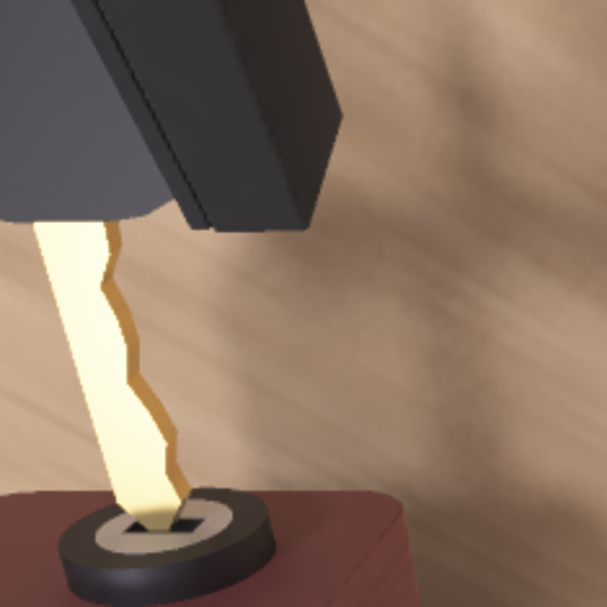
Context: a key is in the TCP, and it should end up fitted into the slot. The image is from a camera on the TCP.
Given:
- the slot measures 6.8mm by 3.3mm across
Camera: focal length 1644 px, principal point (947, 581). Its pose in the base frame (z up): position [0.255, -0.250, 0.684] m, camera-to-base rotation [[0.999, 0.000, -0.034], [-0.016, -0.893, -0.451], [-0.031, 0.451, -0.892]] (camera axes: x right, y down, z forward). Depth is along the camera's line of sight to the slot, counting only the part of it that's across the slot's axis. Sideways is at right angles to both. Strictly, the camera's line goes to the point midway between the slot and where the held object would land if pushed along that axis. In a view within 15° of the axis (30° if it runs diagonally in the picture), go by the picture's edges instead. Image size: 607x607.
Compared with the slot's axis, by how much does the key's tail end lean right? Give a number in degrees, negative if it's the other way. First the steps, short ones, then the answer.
Leading end at (164, 523)
30 mm back along its center line: (76, 217)
If it were straight, that would be at (85, 212)
The difference has a component of 10.4 px left
At about 12.73 px/mm, that's 10.4 / 12.73 = 0.8 mm
Its tail end leans asin(0.8 / 30) = 2° that way, so its leading end points right
So: -2
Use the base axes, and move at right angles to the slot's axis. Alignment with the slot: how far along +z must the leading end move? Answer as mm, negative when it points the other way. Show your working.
Move right ≈ 0.0 mm, along [0.87, 0.00, -0.50]
Move farther from the camera ≈ 0.0 mm, along [-0.50, 0.00, -0.87]
z: 0.0 × -0.5 + 0.0 × -0.87 = 0.0 mm
So: 0.0
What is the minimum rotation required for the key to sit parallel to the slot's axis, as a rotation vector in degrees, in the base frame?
[-3, 0, 0]
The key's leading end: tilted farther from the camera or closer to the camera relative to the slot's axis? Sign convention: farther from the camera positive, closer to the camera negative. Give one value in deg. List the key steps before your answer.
If it were straight, the key would be seen about 68° from end-on
It's seen about 65° from end-on
Its tail end leans 68 - 65 = 3° closer to the camera, so its leading end points farther from the camera
So: 3
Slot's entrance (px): (164, 526)
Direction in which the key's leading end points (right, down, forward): [0.02, 0.87, 0.50]
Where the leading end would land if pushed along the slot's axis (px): (165, 526)
